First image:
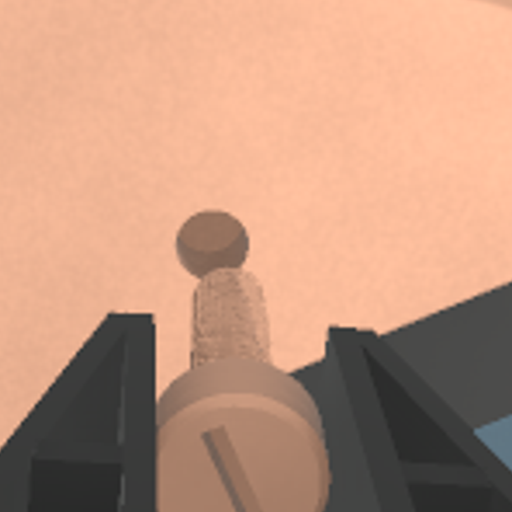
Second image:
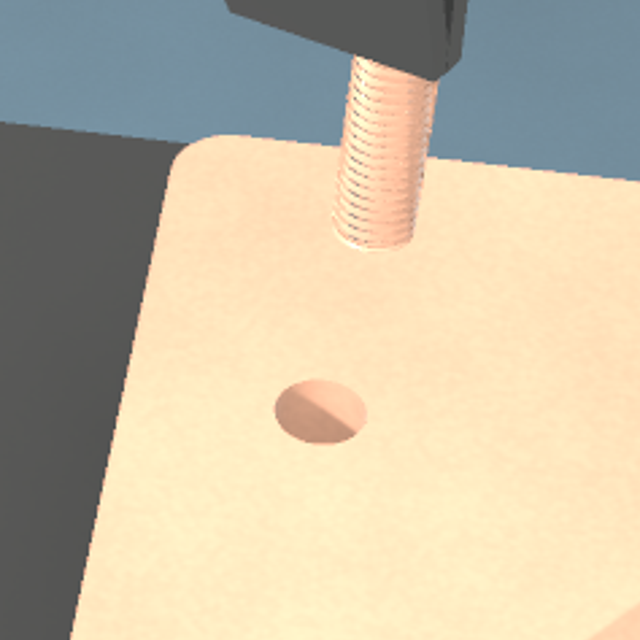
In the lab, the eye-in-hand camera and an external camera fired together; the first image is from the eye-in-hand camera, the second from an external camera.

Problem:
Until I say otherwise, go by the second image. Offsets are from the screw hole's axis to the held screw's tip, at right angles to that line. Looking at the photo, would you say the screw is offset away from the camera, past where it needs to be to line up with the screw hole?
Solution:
No
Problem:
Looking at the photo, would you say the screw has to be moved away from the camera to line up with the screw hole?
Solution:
Yes
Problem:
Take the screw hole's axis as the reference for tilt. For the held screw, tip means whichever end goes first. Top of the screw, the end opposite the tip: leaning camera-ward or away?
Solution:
Away
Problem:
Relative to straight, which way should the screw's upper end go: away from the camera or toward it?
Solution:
Its upper end should go toward the camera.
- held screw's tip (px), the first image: (228, 300)
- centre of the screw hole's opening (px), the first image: (212, 245)
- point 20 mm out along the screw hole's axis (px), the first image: (223, 329)
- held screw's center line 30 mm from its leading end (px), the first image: (236, 481)
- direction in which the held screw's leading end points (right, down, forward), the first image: [0.01, -0.24, 0.97]
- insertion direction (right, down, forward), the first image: [-0.03, -0.25, 0.97]
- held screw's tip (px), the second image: (372, 228)
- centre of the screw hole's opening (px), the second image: (320, 411)
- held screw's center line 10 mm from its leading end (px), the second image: (388, 118)
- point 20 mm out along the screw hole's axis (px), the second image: (342, 215)
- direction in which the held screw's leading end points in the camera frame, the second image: [0.04, 0.71, 0.71]
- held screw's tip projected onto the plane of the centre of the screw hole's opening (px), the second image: (348, 429)
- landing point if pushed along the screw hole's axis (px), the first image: (216, 218)
